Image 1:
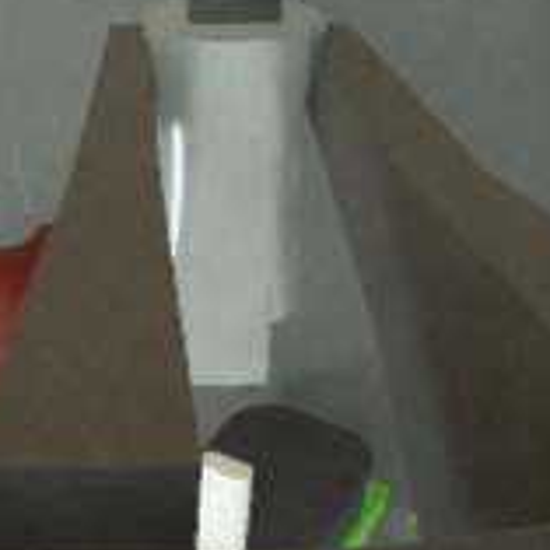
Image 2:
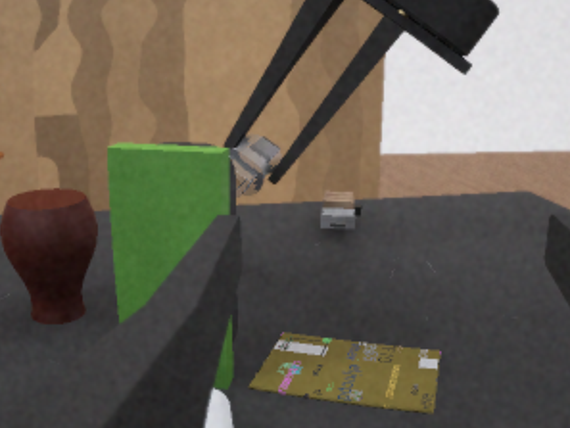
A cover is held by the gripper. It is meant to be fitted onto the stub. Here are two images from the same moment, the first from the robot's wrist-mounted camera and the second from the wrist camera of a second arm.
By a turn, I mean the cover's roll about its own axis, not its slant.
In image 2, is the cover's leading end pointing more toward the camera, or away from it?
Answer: Toward
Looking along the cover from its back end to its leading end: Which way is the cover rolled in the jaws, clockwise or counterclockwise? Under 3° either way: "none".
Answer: none
